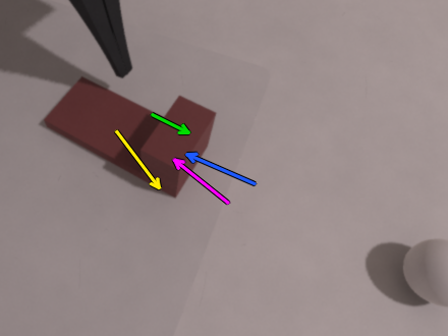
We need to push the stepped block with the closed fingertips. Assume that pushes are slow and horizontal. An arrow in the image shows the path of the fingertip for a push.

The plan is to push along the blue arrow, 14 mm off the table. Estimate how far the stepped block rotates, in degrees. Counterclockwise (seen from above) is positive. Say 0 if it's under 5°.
0
